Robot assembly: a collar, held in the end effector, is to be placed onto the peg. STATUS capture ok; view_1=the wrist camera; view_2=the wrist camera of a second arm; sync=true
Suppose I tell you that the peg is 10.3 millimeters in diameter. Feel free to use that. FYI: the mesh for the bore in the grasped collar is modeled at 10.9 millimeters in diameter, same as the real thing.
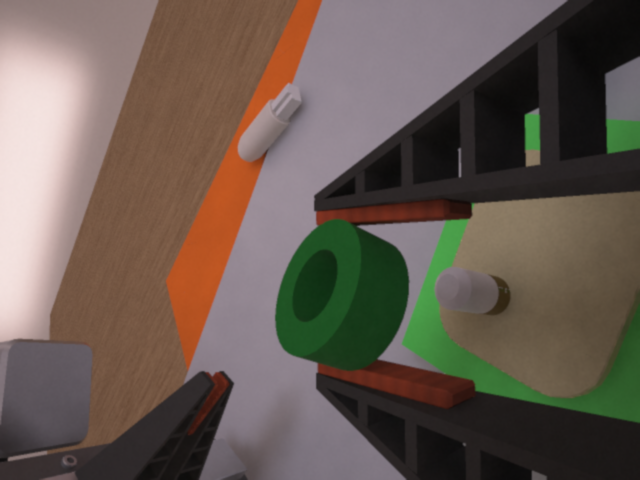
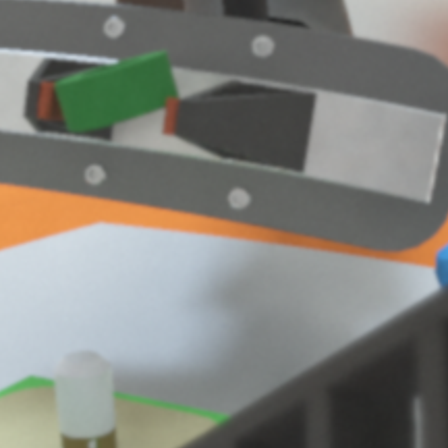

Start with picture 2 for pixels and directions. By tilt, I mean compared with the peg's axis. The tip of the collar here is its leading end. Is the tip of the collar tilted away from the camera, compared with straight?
Yes

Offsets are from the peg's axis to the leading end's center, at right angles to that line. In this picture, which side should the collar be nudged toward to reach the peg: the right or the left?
It should be nudged toward the left.

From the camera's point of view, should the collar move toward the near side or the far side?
Toward the near side.

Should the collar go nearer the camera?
Yes

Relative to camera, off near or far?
Far

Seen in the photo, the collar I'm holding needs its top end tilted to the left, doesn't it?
No

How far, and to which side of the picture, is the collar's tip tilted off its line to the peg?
13° to the right

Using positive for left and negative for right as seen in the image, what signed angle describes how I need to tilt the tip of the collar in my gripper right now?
13°
